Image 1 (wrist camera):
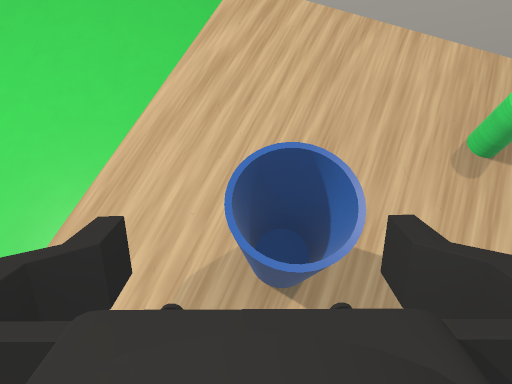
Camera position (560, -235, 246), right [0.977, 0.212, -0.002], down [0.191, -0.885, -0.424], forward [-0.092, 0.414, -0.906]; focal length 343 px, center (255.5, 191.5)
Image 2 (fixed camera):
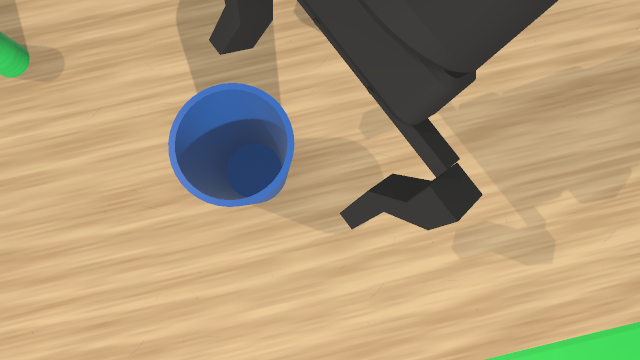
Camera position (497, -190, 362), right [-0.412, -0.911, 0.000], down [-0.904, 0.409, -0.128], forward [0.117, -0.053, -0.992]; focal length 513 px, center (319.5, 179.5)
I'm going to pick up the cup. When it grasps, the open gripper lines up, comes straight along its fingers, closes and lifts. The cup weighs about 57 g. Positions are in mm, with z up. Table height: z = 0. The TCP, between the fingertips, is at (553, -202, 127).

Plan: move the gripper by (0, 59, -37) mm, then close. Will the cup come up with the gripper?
Yes
